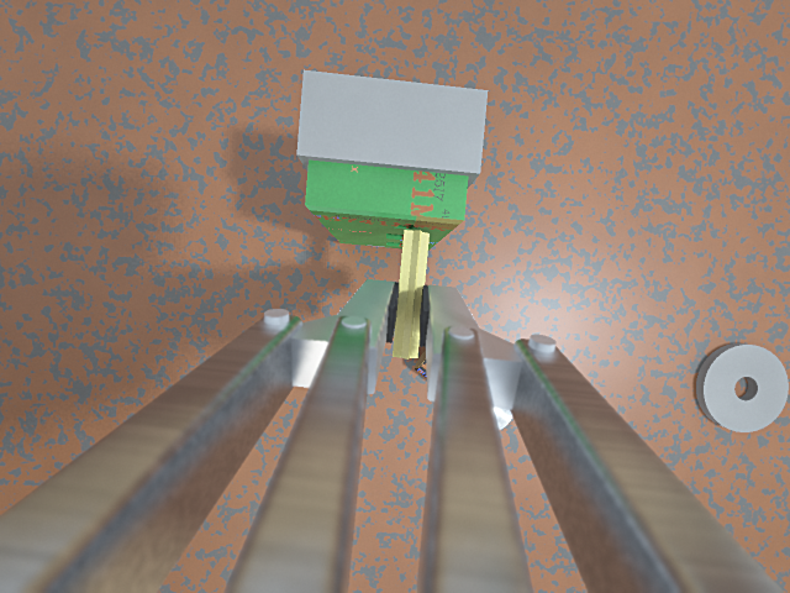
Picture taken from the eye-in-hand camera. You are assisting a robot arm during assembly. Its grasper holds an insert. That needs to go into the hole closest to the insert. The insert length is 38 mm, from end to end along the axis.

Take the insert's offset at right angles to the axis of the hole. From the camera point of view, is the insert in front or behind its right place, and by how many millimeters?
In front, 5 mm
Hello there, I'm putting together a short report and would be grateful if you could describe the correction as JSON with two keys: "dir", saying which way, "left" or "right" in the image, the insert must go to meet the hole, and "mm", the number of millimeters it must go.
{"dir": "left", "mm": 3}
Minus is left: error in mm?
3 mm
